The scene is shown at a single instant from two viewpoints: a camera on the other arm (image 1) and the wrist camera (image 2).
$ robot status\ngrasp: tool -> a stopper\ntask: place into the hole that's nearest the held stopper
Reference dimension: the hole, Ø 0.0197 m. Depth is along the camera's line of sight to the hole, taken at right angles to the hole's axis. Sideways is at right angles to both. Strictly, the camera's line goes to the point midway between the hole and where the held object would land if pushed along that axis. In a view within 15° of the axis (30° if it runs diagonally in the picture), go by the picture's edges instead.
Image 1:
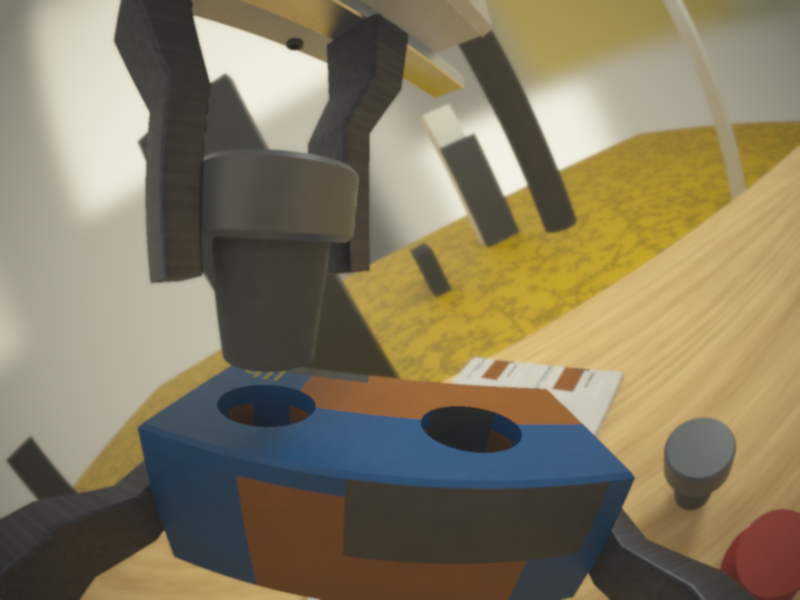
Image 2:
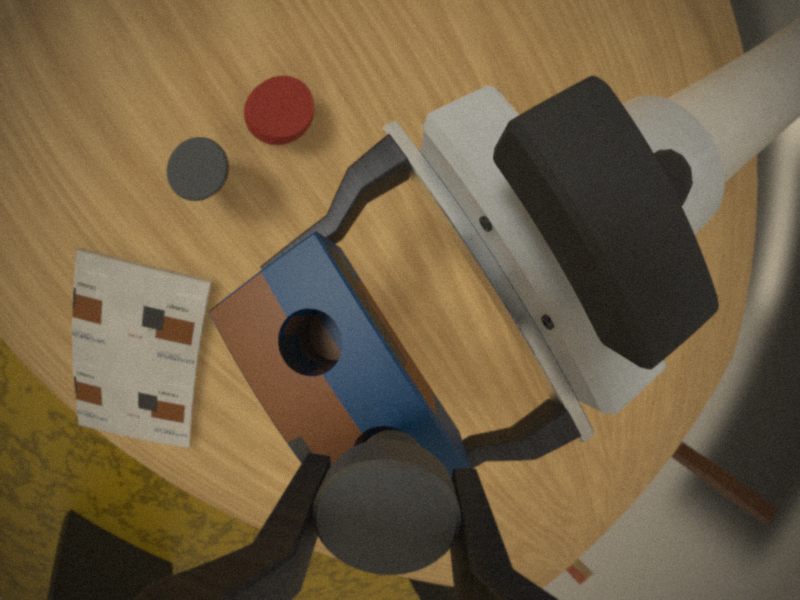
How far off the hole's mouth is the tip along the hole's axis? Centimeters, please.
1.19 cm
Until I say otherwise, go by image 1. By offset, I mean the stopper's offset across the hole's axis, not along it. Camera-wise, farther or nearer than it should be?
Nearer
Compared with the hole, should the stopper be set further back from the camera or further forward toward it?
Further back
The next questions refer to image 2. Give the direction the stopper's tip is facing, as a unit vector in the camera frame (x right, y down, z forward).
[0.02, 0.03, 1.00]
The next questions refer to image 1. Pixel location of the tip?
[268, 354]
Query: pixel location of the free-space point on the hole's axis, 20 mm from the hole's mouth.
[267, 301]
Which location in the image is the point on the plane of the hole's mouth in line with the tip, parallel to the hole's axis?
[268, 416]
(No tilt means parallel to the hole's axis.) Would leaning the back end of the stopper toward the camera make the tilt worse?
Yes
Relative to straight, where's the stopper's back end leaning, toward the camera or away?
It's leaning toward the camera.
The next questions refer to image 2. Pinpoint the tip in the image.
[392, 458]
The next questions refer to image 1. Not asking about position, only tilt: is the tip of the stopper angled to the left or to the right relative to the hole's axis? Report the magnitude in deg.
1° right
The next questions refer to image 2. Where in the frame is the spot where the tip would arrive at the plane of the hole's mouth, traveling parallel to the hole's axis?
[395, 441]
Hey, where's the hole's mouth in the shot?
[385, 456]
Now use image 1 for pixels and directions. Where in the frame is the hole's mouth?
[266, 403]
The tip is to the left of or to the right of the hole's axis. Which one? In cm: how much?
0.04 cm right
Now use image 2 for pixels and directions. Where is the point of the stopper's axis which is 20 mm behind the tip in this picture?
[388, 496]
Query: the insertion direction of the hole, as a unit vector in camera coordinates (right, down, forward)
[0.06, 0.01, 1.00]
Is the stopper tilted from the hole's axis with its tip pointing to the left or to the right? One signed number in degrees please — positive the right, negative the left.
-2
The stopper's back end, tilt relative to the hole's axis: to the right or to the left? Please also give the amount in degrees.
2° right
